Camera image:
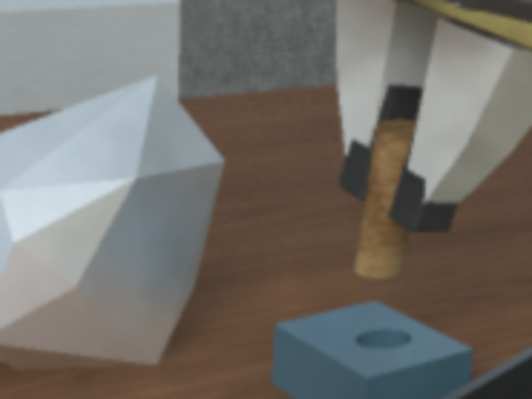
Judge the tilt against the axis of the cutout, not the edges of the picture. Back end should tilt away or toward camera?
away
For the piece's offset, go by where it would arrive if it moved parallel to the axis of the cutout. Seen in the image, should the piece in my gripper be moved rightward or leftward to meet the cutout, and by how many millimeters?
Rightward, 2.1 mm
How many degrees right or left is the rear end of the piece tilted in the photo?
5° right.
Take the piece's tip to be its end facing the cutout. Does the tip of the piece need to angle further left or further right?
Further right
